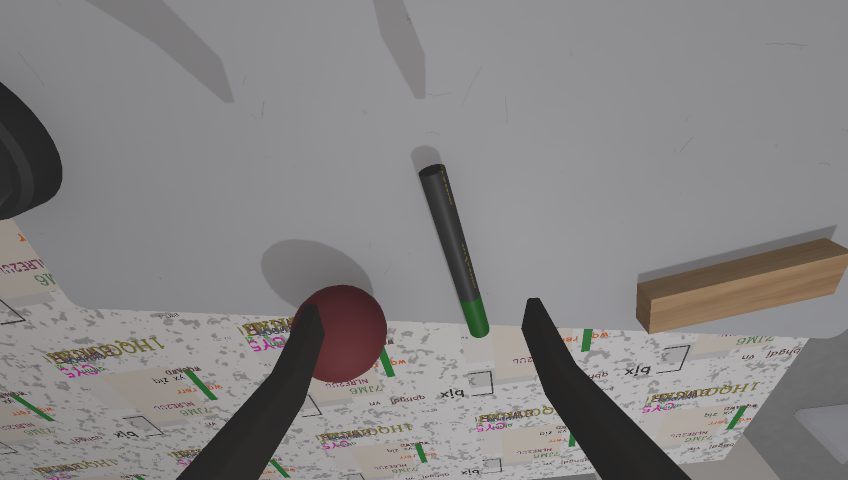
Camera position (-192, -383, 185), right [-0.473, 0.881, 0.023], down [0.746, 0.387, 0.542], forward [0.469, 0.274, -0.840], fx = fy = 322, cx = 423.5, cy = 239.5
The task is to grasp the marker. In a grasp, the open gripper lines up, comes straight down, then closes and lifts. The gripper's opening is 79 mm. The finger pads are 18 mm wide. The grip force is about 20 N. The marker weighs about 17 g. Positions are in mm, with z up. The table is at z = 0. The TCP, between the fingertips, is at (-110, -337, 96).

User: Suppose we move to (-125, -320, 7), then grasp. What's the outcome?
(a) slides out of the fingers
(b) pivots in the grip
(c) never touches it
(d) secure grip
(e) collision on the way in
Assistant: d

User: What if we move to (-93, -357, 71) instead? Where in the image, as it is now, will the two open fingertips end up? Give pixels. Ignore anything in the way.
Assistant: (282, 289) and (452, 284)

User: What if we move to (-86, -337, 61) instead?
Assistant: (322, 298) and (475, 294)

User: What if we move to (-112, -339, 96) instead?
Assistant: (320, 316) and (524, 310)
